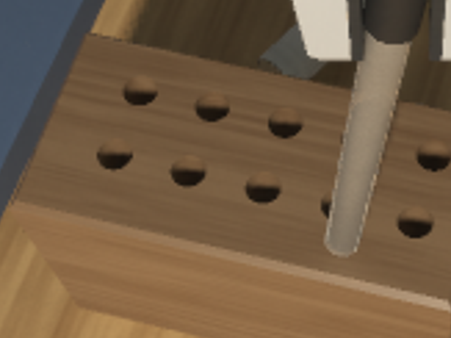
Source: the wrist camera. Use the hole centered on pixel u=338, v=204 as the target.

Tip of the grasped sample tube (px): (341, 242)
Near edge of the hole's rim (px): (340, 221)
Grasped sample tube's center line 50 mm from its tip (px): (370, 115)
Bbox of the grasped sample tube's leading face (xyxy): [326, 228, 356, 256]
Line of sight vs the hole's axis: 30°
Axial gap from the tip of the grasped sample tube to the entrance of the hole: 1 mm
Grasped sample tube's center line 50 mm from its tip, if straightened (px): (328, 115)
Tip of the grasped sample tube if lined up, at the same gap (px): (338, 203)
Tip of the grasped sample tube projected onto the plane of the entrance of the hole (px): (341, 243)

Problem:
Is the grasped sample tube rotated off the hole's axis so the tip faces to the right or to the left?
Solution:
Left

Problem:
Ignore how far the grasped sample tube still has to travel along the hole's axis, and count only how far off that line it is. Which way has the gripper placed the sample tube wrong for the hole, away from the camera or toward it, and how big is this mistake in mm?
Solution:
Toward the camera, 10 mm.

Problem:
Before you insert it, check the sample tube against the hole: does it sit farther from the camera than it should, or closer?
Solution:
Closer
